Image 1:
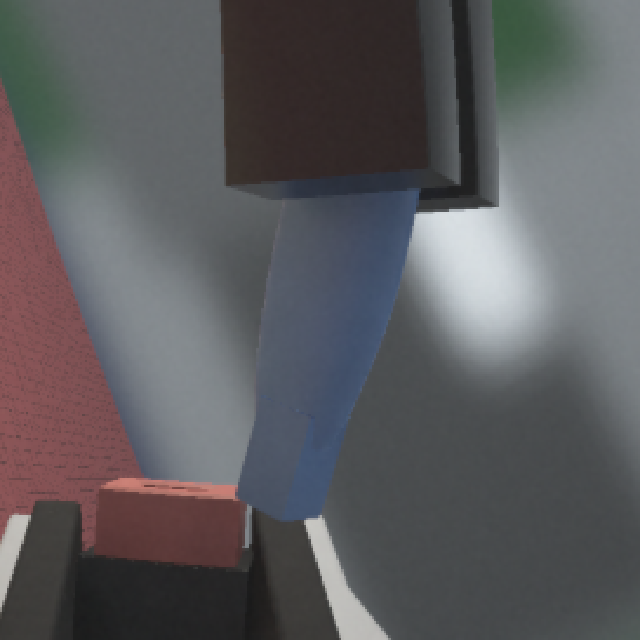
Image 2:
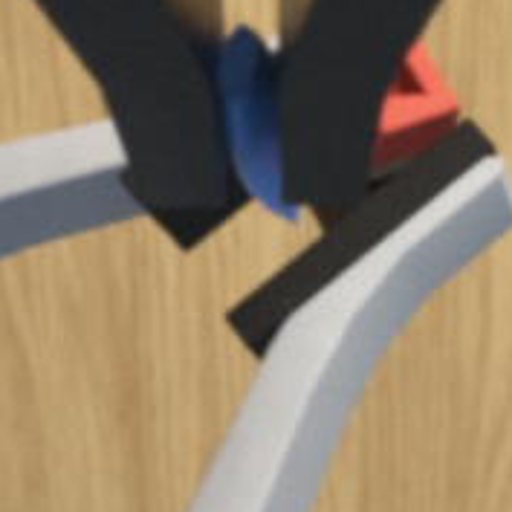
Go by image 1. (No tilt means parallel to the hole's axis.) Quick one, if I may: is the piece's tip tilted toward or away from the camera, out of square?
Away

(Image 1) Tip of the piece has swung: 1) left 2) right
1

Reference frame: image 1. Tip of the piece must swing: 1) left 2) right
2

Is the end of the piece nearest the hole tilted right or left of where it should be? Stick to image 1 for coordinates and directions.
left

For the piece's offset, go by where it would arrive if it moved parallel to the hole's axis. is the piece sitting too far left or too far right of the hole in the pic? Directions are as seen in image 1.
too far right

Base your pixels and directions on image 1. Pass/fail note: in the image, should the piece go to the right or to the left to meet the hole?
To the left

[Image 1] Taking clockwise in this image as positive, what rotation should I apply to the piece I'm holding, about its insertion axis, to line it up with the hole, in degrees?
-33°

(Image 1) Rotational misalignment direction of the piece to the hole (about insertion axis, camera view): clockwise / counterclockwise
clockwise

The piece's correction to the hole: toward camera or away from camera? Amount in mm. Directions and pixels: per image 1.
Away from camera, 22.3 mm.

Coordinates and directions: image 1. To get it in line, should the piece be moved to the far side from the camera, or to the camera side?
To the far side from the camera, 22.3 mm.

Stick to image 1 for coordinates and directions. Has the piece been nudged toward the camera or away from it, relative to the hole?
Toward it
